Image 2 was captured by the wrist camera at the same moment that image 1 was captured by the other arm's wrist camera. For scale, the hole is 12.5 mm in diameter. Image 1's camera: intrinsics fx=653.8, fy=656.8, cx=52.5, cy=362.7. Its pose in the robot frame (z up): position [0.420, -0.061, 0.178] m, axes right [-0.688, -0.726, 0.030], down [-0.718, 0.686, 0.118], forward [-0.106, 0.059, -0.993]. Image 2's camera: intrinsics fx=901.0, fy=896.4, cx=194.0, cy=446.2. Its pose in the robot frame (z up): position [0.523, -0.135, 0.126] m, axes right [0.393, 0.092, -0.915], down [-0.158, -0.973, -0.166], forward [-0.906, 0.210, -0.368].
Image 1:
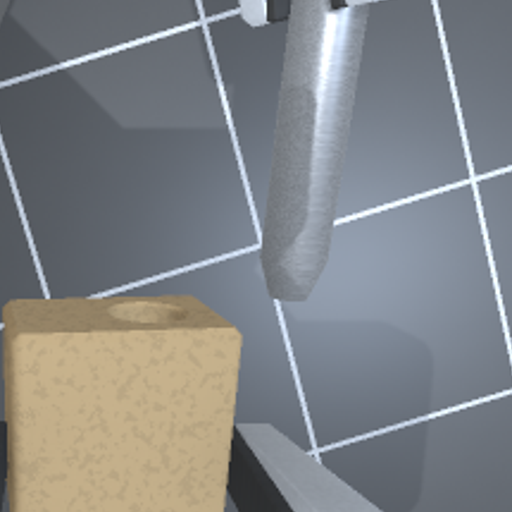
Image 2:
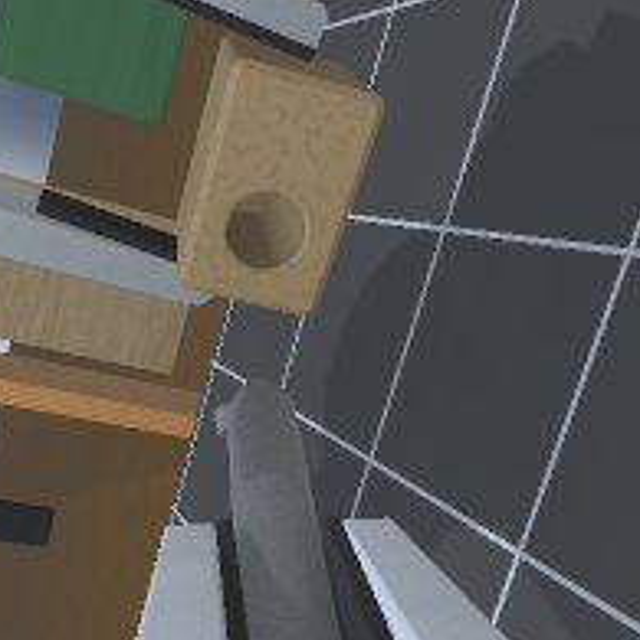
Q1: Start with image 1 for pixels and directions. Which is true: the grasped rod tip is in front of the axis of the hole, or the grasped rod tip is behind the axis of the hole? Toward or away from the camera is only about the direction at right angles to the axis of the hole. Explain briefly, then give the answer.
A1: Image 1: tip at [287, 296], hole at [148, 311]
Image 2: tip at [258, 395], hole at [266, 233]
Let g be the gap along the axis, d the offset away from image 1's camera, and s the offset to the right in image 1
s ≈ 23.4 mm
In image 1 it looks 3.8 mm out along the axis: 0.97 g + 0.25 d - 0.03 s = 3.8
In image 2 it looks 26.1 mm out along the axis: 0.31 g + 0.77 d + 0.56 s = 26.1
Solving: g = 0.3 mm, d = 16.7 mm
Final answer: Behind

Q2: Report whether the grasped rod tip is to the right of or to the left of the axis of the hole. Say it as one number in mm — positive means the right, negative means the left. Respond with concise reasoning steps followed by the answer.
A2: Tip at [287, 296], hole at [148, 311]
Gap along the axis ≈ 0.2 mm
Pushed straight in, it lands at [287, 297]
Its miss has a component of 137.6 px to the right
Scale that way ≈ 5.89 px/mm
Offset = 137.6 / 5.89 = 23.4 mm
Final answer: 23.4
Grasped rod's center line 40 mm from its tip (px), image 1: [322, 53]
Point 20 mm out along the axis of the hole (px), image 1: [154, 188]
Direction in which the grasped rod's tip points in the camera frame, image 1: [-0.01, 0.94, 0.35]
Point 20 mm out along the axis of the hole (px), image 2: [278, 276]
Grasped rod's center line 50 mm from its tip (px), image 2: [281, 575]
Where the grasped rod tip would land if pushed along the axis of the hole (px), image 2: [258, 395]

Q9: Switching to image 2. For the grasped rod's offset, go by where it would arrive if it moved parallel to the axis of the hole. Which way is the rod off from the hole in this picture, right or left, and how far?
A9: Left, 7.0 mm

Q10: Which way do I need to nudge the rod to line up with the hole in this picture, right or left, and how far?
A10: Right, 7.0 mm
